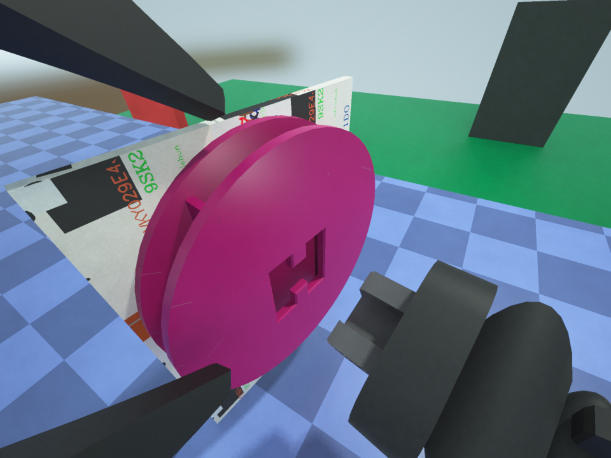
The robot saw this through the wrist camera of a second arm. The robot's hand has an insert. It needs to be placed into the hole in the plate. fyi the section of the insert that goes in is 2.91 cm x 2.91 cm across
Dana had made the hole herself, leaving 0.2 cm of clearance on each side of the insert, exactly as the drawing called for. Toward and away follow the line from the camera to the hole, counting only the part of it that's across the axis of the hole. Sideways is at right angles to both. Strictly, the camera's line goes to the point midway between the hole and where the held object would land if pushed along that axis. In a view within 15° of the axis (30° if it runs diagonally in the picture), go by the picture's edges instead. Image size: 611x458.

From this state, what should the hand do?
Roll the insert 22 degrees clockwise, as seen from its rear end. Shift the insert 2 mm to the far side. Then guide it straight in.

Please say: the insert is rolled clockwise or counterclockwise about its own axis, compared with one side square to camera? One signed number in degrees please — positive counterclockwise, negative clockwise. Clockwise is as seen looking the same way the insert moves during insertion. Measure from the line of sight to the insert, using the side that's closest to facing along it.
-9

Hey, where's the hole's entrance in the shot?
(301, 276)

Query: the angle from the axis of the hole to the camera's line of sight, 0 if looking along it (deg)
63

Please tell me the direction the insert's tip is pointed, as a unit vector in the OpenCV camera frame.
[-0.76, -0.40, 0.52]

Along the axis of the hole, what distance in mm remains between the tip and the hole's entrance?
30 mm

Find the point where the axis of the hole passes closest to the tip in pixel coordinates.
(357, 313)

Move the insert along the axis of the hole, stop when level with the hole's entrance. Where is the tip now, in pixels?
(297, 277)
